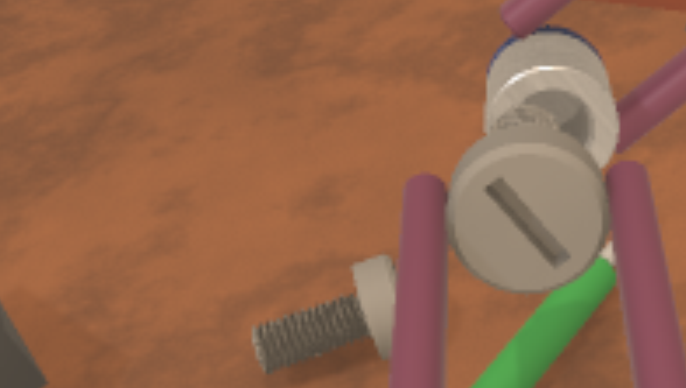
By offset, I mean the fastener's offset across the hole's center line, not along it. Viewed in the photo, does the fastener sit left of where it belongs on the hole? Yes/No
Yes
